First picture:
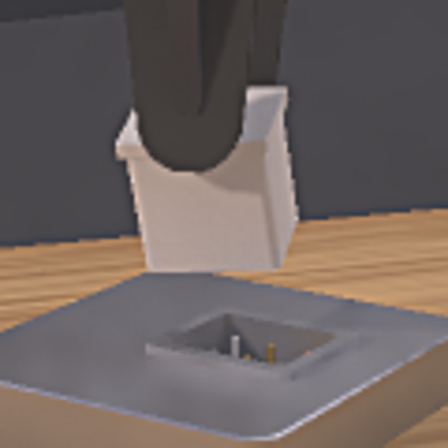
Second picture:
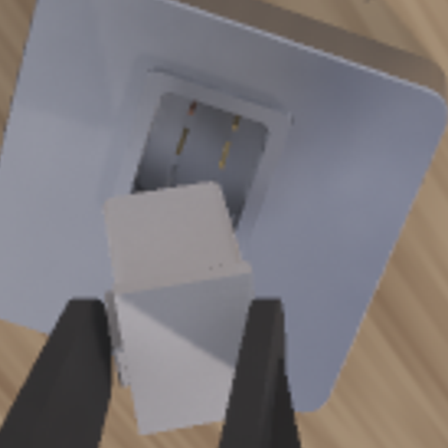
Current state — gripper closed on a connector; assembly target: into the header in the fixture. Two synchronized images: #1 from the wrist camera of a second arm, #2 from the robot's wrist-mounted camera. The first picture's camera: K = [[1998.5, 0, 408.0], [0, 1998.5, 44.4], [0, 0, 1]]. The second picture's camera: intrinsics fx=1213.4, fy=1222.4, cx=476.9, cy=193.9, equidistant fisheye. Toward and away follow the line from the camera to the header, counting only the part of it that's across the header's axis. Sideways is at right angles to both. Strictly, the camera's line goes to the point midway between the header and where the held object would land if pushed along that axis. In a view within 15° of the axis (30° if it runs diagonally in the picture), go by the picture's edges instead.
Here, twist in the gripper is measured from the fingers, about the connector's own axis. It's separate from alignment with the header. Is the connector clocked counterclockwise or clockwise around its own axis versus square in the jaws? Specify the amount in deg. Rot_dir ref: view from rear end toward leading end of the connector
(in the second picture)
Clockwise, 1 degree
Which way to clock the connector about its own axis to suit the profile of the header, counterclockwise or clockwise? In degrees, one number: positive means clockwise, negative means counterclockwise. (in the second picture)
21
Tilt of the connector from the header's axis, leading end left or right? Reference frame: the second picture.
Left
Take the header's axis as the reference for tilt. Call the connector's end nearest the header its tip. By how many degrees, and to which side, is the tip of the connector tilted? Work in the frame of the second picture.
17° to the left
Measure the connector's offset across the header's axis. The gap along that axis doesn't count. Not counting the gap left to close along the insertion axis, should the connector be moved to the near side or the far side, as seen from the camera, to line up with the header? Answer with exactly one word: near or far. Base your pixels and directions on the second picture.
near
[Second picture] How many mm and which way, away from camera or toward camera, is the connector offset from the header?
4.9 mm away from the camera.
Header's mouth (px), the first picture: (252, 338)
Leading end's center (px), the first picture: (224, 244)
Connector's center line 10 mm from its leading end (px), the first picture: (213, 182)
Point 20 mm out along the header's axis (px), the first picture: (252, 198)
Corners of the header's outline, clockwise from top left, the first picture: (163, 341), (225, 312), (341, 335), (282, 366)
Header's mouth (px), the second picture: (196, 171)
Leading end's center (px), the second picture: (169, 252)
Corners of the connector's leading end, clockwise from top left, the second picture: (101, 197), (219, 178), (232, 302), (121, 321)
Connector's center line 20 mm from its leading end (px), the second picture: (193, 355)
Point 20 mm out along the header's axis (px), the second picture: (171, 252)
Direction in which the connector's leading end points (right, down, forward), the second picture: [-0.33, -0.53, 0.78]
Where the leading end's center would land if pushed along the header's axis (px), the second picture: (184, 201)
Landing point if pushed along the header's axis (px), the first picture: (224, 332)
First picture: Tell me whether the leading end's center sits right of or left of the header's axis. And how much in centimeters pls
Left, 0.39 cm
